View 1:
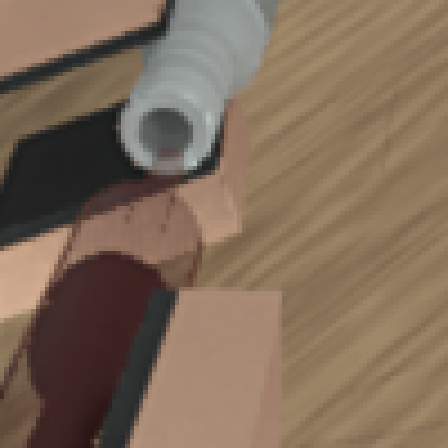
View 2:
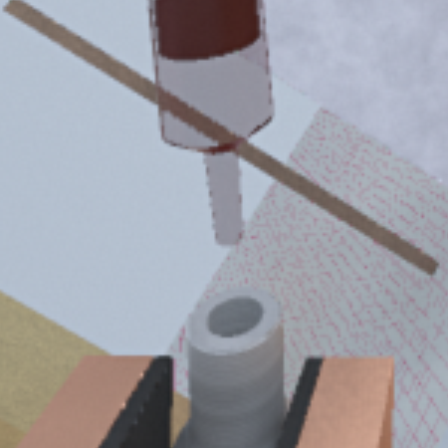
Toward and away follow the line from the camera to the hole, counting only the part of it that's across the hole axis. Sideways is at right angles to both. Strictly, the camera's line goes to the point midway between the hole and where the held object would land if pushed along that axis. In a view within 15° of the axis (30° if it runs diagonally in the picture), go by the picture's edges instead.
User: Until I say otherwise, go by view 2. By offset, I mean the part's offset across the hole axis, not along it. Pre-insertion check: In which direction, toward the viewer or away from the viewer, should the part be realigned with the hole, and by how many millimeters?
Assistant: Toward the viewer, 3.5 mm
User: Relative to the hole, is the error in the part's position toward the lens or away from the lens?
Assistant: Away from the lens
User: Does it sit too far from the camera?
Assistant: Yes.
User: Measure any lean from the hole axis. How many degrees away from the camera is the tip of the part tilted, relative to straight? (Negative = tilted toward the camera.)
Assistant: -5°
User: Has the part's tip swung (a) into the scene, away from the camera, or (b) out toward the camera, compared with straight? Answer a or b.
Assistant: b
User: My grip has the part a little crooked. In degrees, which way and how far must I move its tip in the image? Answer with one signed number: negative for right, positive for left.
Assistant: 3°
